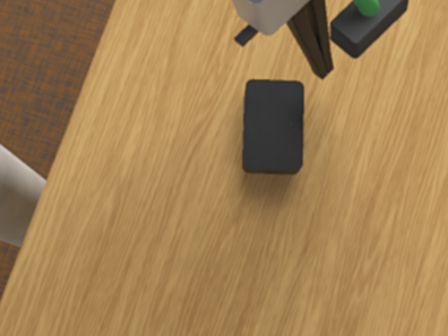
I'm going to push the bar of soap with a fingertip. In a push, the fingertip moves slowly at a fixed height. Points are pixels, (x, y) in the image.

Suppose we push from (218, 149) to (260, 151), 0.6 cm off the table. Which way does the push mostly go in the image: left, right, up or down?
right

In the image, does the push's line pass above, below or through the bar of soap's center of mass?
Below it

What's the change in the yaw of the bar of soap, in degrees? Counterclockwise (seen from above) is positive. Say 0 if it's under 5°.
22
